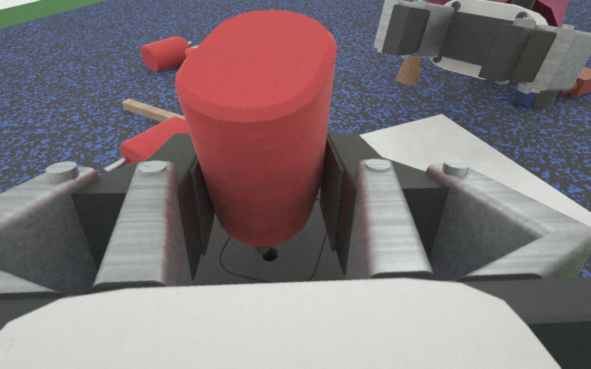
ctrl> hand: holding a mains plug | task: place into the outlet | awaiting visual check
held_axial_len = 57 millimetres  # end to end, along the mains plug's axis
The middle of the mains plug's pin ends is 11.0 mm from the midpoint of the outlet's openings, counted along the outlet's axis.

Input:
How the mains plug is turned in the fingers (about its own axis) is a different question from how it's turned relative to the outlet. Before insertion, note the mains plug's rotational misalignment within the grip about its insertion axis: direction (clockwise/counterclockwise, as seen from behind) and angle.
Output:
Clockwise, 22°

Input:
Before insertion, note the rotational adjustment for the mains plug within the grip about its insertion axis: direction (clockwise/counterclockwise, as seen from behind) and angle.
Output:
Counterclockwise, 22°

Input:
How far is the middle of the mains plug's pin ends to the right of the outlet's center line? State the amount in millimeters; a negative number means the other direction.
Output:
-1.5

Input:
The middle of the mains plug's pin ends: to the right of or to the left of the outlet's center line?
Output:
left
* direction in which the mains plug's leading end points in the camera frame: [-0.01, 0.62, 0.79]
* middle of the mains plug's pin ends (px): (273, 222)

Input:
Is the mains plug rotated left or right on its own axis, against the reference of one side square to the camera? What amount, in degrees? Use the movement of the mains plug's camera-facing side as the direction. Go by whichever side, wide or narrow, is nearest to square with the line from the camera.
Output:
left, 24°

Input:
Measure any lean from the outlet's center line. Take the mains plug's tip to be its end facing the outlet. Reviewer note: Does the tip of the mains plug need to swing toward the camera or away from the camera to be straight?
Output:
The tip needs to swing 11° toward the camera.

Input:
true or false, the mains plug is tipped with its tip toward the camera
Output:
false

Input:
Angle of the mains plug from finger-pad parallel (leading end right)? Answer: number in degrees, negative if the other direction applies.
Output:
2
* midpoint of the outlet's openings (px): (279, 232)

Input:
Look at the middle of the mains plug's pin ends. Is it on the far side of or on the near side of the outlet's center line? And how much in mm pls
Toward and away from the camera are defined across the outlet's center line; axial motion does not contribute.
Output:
near side, 5.2 mm
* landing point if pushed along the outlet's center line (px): (276, 244)
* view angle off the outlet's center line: 41°

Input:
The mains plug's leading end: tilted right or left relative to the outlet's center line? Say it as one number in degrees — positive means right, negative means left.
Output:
-1
